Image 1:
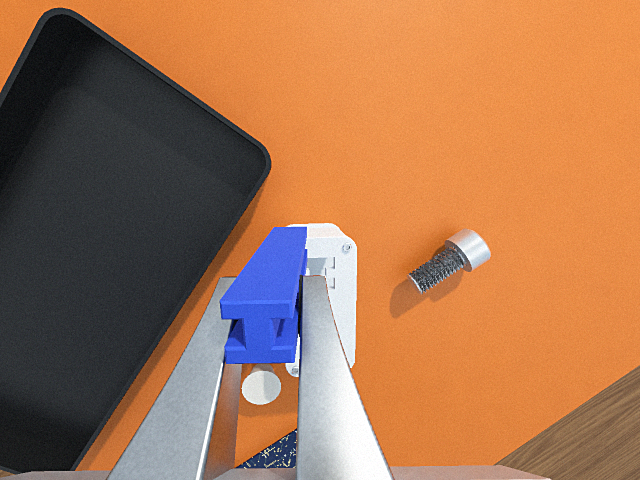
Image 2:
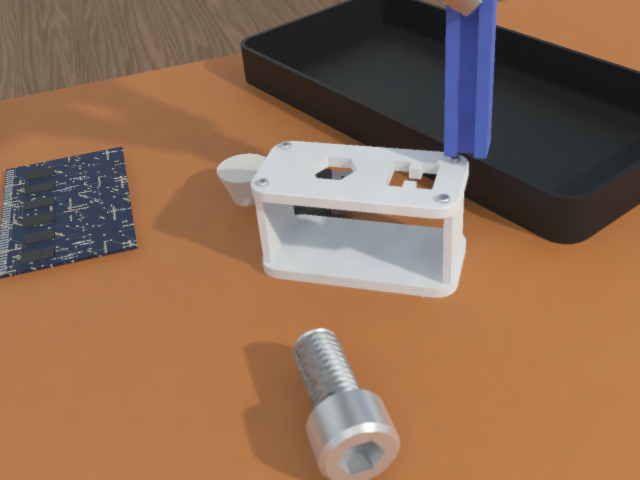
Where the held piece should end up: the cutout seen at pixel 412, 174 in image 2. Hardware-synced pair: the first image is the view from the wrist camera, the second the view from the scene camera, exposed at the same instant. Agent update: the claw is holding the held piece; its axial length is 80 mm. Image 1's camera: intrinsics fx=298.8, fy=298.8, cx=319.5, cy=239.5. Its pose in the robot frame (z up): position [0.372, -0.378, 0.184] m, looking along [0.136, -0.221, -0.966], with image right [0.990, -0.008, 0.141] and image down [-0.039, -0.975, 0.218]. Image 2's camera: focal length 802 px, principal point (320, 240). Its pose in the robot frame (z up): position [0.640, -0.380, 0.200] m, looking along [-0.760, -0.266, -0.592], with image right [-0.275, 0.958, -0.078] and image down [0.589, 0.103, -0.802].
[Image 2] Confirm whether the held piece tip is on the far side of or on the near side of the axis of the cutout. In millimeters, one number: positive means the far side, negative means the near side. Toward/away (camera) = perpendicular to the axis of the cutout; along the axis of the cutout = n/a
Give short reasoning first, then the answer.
Image 2: leading end at (467, 150), cutout at (412, 174)
Image 1: leading end at (291, 242), cutout at (318, 274)
Let g be the gap along the axis, d the offset away from image 2's camera, and s the offset to the right in image 2
s ≈ 20.1 mm
In image 2 it looks 8.6 mm out along the axis: 0.85 g + 0.53 d - 0.02 s = 8.6
In image 1 it looks -6.1 mm across the axis (right is positive): -0.98 d + 0.21 s = -6.1
Solving: g = 4.0 mm, d = 10.5 mm
So: 10.5
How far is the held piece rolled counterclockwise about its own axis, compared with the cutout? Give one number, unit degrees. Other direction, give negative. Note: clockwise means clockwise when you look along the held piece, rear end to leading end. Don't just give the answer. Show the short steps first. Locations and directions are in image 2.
Across its leading end, its midline runs from (448, 149) to (486, 151)
Matched to the cutout, that would run from (448, 149) to (486, 151)
So it's rolled about 0°
So: 0
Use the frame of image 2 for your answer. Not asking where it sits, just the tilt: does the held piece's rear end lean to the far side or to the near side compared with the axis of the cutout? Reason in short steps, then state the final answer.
Leading end at (467, 150)
30 mm back along its center line: (469, 71)
If it were straight, that would be at (470, 76)
The difference has a component of 5.2 px to the far side
At about 1.23 px/mm, that's 5.2 / 1.23 = 4.2 mm
Its rear end leans asin(4.2 / 30) = 8° that way, so its leading end points to the near side
So: far side
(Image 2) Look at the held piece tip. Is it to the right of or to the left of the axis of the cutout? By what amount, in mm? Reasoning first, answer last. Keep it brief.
Leading end at (467, 150), cutout at (412, 174)
Gap along the axis ≈ 4.2 mm
Pushed straight in, it lands at (467, 160)
Its miss has a component of 54.4 px right
Scale that way ≈ 2.71 px/mm
Offset = 54.4 / 2.71 = 20.1 mm
So: right, 20.1 mm
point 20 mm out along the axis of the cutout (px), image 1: (324, 289)
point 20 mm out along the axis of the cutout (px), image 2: (412, 126)
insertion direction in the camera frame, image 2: [0.08, 0.80, 0.59]
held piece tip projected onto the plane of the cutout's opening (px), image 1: (290, 240)
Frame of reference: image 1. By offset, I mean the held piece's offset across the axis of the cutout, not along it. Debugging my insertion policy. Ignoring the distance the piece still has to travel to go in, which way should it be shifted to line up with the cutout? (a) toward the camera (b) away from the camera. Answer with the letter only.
b
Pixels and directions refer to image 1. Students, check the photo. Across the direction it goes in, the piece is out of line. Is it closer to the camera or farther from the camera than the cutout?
Closer
